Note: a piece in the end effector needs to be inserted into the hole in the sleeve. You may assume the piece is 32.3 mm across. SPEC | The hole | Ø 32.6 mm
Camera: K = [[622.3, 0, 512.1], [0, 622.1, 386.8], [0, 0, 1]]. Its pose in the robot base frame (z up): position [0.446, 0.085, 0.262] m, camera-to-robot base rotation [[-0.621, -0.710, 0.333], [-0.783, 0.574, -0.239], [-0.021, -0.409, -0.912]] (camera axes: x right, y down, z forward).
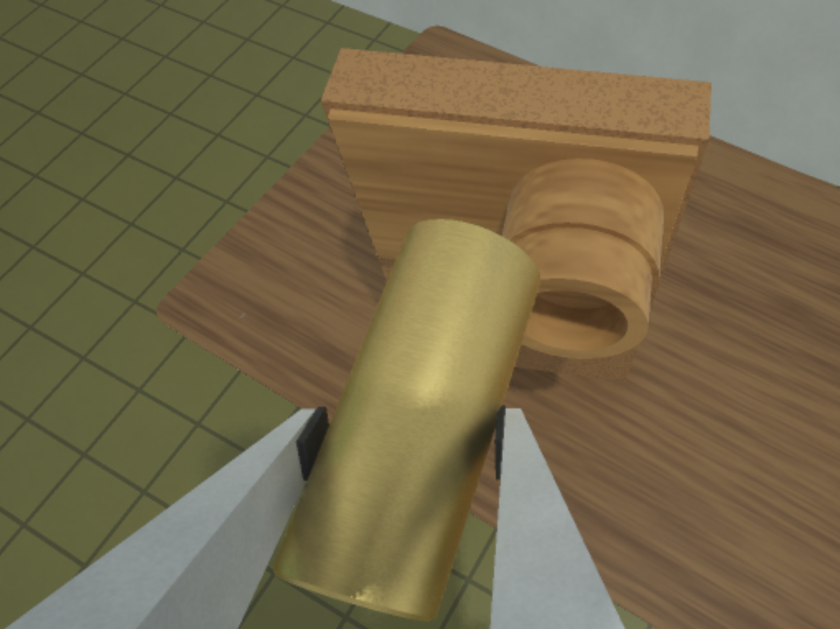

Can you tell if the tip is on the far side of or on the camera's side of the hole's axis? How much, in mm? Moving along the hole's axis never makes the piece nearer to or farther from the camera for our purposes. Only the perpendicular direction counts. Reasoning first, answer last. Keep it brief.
Tip at [472, 263], hole at [569, 322]
Gap along the axis ≈ 8.4 mm
Pushed straight in, it lands at [479, 233]
Its miss has a component of 71.3 px towards the camera
Scale that way ≈ 2.15 px/mm
Offset = 71.3 / 2.15 = 33.2 mm
=> 33.2 mm to the camera's side
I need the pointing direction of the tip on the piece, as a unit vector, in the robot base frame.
[0.57, -0.81, 0.08]
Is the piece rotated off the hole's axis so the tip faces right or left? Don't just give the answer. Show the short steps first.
Tip at [472, 263]
50 mm back along its center line: [399, 470]
If it were straight, that would be at [426, 472]
The difference has a component of 29.9 px left
At about 4.99 px/mm, that's 29.9 / 4.99 = 6.0 mm
Its rear end leans asin(6.0 / 50) = 7° that way, so its tip points right
=> Right
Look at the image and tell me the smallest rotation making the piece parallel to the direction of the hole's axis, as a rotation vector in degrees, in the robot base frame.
[4, 3, 7]
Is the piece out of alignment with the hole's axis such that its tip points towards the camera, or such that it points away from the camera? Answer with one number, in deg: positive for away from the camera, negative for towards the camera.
-5
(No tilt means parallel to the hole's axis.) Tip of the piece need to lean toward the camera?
No
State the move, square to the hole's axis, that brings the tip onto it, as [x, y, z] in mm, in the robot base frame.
[-17.4, -16.0, -35.6]
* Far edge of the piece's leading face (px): [473, 295]
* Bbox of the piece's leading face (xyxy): [405, 219, 539, 299]
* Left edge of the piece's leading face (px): [405, 243]
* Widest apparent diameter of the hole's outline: 115 px
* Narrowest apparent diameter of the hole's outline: 58 px
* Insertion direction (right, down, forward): [0.16, -0.90, 0.40]
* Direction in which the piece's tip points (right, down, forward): [0.28, -0.91, 0.31]
